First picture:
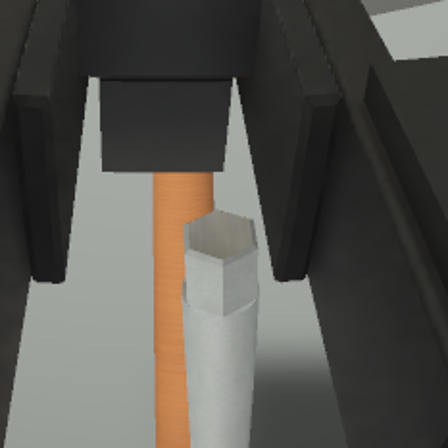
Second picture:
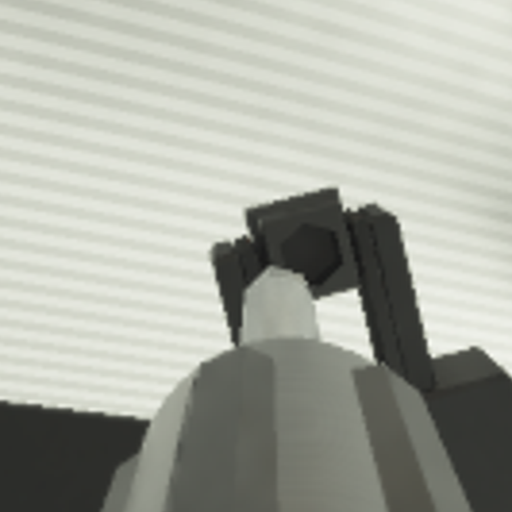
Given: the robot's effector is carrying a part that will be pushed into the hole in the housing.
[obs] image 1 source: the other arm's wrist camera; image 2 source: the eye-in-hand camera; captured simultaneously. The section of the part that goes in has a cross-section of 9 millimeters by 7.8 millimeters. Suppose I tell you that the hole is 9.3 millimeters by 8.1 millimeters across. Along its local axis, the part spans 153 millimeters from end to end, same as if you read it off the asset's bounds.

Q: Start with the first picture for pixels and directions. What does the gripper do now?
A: Tilt the part's rear end 5 degrees to the left and 4 degrees away from the viewer, pivoting on its tip. Move the part 7 mm to the left and 3 mm away from the viewer. Then guide it straight in.
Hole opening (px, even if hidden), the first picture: [161, 131]
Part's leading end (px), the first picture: [219, 234]
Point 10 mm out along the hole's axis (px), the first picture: [159, 195]
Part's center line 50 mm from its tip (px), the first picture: [220, 432]
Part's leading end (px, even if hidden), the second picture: [278, 298]
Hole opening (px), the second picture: [311, 254]
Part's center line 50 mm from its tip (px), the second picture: [283, 388]
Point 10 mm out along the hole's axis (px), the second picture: [318, 259]
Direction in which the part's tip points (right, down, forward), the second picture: [0.00, -0.22, 0.98]
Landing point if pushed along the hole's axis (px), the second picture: [272, 290]
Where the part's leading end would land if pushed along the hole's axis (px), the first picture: [229, 154]
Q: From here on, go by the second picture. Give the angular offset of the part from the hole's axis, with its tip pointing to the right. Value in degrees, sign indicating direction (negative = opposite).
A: 3
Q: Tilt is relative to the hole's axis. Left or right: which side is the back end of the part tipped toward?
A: Left
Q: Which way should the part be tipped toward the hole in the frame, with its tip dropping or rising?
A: dropping
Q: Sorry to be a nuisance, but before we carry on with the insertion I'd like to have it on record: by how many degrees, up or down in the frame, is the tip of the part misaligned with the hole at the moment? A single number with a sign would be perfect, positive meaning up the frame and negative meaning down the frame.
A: +5°
